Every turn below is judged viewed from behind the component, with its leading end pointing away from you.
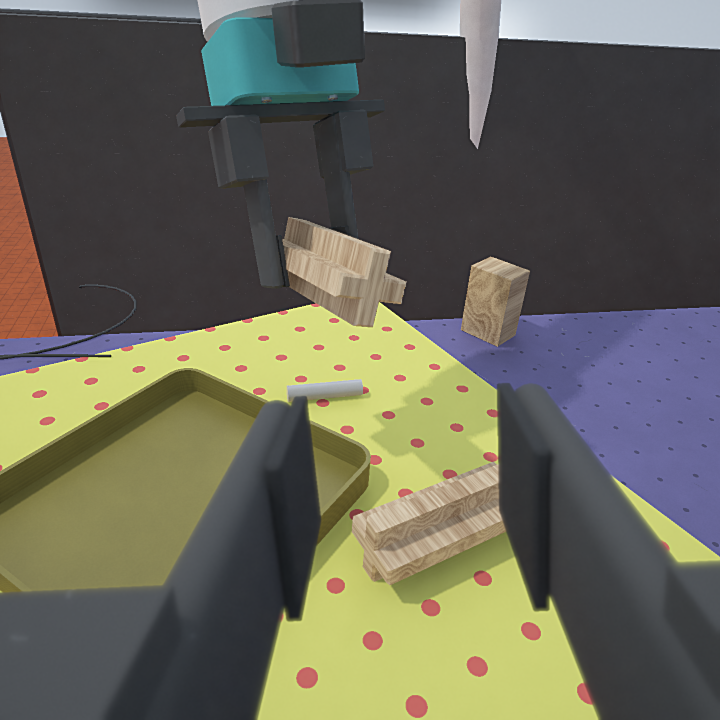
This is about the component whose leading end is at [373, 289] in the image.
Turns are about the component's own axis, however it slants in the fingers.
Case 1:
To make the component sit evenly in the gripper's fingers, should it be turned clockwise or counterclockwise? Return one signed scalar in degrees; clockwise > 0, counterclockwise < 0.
+17
